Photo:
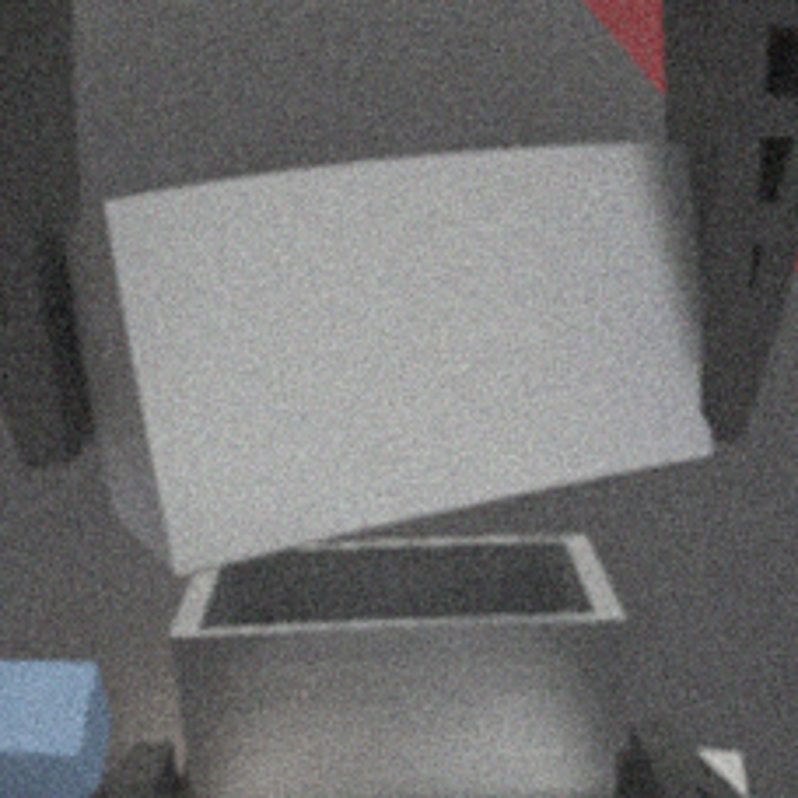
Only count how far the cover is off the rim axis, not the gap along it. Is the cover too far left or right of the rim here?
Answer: right
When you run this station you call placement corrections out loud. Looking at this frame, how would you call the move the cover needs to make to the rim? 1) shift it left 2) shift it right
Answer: 1
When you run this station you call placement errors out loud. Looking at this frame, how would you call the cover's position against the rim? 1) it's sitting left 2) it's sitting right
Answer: 2
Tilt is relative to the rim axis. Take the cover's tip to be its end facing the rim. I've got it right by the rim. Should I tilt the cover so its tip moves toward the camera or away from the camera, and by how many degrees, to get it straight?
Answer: Tip away from the camera, 5°
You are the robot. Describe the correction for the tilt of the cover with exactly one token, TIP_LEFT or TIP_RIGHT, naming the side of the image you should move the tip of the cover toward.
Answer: TIP_LEFT
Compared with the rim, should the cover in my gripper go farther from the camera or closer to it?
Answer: It should go farther from the camera.
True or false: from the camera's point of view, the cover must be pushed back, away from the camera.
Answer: True
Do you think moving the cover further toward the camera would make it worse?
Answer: Yes
